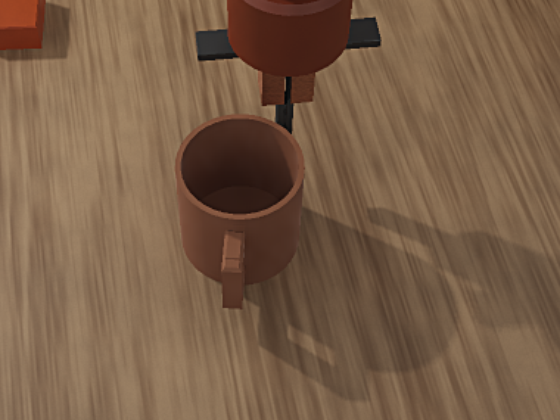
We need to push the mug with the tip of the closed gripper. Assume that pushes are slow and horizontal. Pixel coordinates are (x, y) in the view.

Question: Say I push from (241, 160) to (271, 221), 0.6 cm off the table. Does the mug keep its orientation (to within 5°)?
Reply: No
